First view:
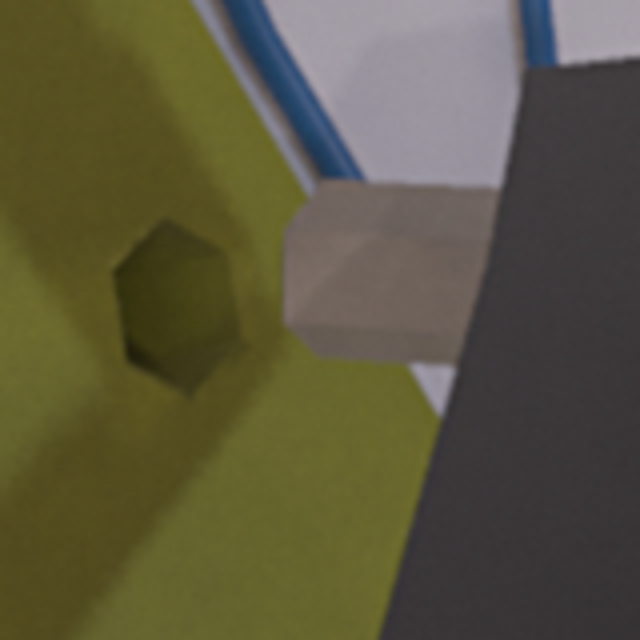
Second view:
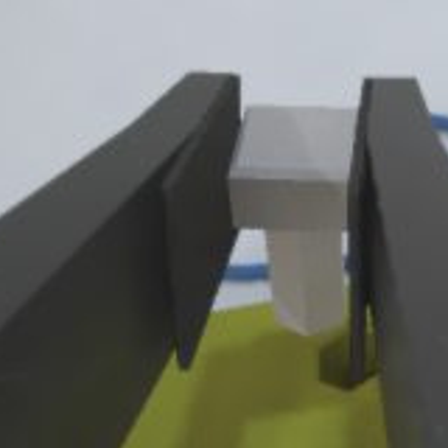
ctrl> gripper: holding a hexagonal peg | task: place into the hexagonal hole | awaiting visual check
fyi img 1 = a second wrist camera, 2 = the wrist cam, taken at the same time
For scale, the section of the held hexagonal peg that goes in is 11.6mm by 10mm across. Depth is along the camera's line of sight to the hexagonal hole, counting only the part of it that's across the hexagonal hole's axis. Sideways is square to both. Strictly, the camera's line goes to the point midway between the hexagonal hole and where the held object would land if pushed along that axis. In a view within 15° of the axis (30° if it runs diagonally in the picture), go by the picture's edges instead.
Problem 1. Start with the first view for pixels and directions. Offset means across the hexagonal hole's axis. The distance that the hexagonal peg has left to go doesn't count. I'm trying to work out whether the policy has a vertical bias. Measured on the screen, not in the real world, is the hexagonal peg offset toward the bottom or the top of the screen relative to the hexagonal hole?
Top
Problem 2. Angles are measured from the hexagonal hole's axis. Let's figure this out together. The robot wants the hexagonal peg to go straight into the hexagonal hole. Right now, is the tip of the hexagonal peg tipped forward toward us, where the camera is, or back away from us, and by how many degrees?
Forward toward us, 16 degrees.
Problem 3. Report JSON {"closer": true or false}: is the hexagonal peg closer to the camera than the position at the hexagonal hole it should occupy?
{"closer": true}
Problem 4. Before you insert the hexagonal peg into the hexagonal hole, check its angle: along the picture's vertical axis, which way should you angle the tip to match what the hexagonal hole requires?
Down
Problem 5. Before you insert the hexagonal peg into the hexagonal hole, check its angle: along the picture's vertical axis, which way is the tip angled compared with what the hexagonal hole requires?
Up
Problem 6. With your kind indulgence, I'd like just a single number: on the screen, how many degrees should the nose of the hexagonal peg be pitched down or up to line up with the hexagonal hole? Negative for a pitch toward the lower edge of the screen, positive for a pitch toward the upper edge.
-13°
